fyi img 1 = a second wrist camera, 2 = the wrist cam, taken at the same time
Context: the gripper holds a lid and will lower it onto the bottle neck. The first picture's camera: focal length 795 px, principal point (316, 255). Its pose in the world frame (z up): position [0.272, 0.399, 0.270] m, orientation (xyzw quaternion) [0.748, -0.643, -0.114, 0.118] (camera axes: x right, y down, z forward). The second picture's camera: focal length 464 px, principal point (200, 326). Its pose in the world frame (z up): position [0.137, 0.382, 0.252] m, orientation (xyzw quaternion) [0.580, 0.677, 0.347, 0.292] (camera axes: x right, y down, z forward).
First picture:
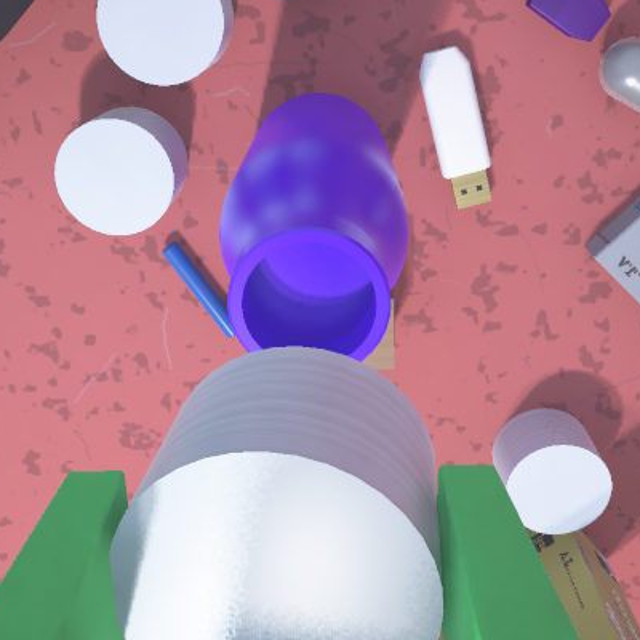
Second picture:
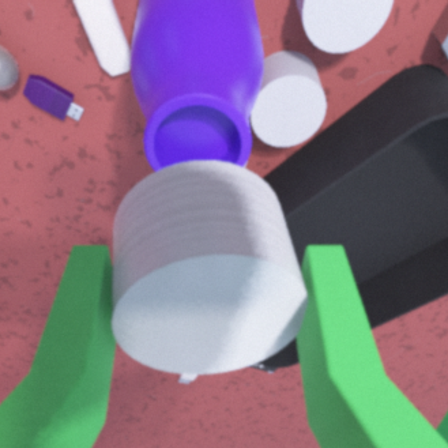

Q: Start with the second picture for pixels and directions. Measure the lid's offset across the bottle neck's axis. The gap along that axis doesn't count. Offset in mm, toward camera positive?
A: 6.6 mm

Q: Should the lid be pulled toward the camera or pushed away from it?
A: pushed

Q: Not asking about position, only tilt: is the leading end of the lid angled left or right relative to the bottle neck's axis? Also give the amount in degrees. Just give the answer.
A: 5.3° left

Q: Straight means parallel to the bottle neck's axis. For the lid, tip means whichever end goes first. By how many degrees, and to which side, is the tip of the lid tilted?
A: 5.3° to the left
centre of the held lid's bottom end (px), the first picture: (301, 466)
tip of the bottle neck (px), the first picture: (309, 306)
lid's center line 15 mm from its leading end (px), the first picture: (285, 536)
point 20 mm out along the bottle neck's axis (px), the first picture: (305, 352)
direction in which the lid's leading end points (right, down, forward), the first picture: [0.11, -0.32, 0.94]
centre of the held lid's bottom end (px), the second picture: (198, 232)
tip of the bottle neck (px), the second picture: (197, 147)
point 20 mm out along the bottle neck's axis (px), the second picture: (197, 191)
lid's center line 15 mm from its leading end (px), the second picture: (205, 282)
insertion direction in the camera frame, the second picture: [-0.01, -0.81, 0.59]
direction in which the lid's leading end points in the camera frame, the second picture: [-0.10, -0.81, 0.58]
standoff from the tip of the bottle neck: 43.2 mm
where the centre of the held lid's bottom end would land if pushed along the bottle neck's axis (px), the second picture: (197, 126)
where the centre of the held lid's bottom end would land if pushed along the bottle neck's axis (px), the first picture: (309, 337)

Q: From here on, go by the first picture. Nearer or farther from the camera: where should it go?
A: nearer

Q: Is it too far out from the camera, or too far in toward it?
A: Too far out from the camera, 6.5 mm.
